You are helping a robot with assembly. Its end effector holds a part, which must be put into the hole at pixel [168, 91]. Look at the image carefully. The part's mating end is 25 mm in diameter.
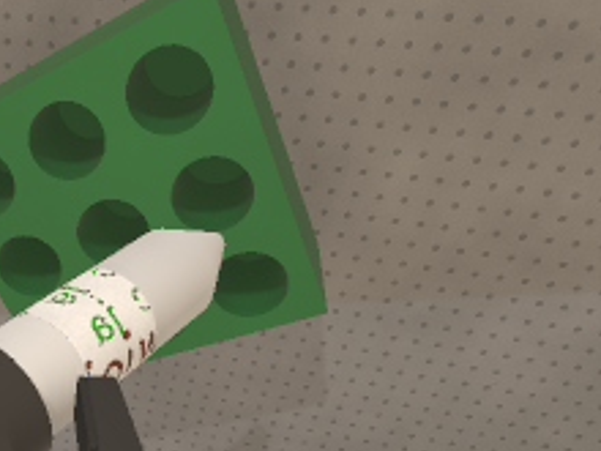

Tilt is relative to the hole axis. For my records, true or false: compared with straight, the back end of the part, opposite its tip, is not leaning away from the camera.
False
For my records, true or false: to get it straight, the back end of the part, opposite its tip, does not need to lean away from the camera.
True
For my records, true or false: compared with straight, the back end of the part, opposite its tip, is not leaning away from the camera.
False
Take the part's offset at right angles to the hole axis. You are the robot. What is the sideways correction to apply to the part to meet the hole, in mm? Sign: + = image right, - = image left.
-22.6 mm
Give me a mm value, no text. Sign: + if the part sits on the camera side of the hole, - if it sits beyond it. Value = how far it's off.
-25.6
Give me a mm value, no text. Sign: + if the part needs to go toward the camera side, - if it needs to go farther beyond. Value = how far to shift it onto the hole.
25.6
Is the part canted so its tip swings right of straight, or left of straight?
Right
